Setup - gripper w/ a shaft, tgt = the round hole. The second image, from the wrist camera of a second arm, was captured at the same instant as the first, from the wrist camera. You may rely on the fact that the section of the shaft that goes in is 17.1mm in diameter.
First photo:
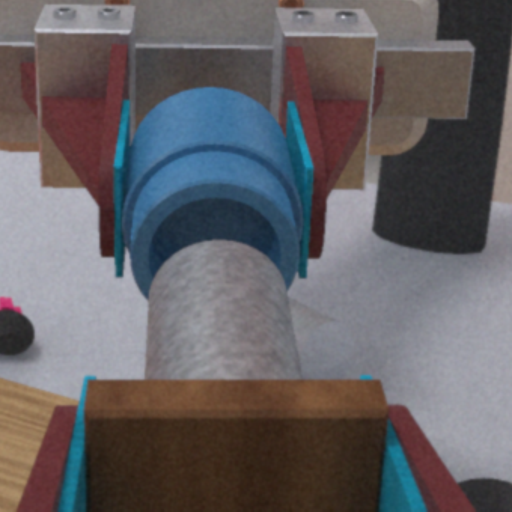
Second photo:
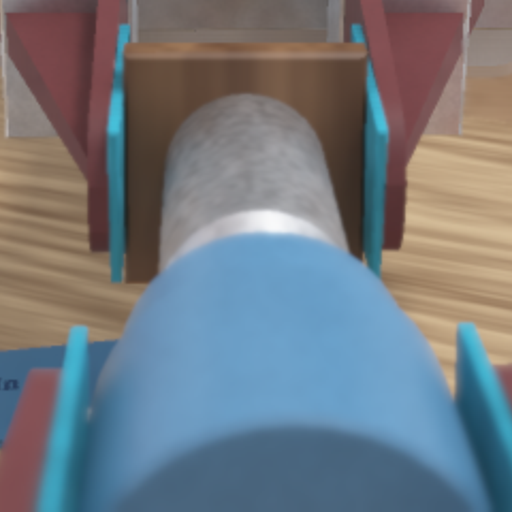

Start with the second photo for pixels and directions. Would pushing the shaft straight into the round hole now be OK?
Yes. It's lined up and straight, so guide it straight in.
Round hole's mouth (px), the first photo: (215, 257)
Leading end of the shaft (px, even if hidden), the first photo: (217, 293)
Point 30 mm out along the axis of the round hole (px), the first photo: (223, 396)
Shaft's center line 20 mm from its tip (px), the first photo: (223, 390)
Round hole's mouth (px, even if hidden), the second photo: (265, 368)
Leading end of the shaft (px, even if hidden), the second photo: (259, 316)
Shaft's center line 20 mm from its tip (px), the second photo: (250, 226)
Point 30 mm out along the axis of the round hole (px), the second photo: (250, 224)
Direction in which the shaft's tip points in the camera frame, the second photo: [0.04, 0.19, -0.98]
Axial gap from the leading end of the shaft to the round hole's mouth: 9.2 mm
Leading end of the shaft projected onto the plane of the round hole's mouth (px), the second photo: (264, 368)
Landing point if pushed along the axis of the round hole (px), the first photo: (215, 257)
